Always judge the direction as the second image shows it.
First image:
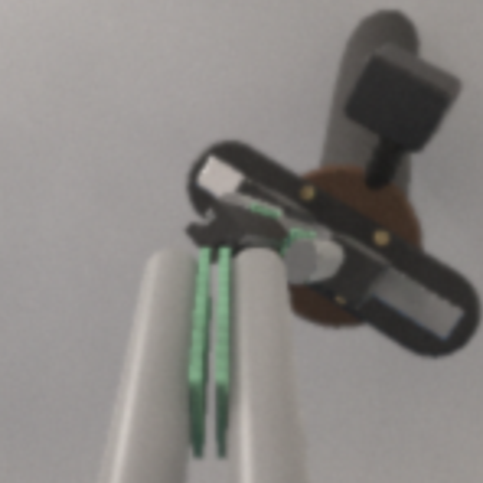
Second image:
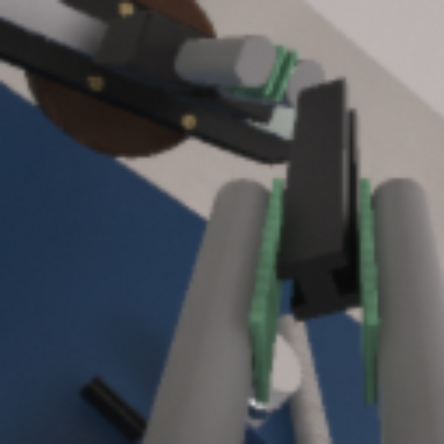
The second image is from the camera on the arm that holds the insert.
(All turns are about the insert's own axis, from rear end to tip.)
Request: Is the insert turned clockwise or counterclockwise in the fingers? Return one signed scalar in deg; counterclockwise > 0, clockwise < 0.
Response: +16.9

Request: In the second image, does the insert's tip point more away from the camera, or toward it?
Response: Away
